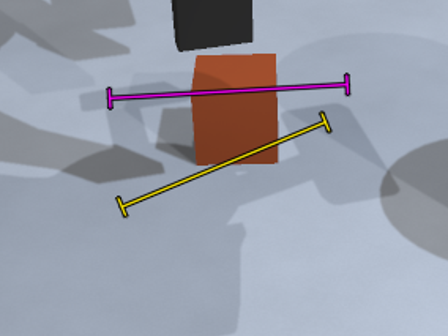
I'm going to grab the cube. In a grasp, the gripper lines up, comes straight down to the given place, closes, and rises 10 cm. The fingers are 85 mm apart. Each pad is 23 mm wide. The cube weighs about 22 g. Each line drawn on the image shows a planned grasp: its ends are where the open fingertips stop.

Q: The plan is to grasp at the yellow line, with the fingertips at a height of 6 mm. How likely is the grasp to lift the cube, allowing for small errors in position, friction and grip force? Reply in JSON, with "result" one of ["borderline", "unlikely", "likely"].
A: {"result": "unlikely"}
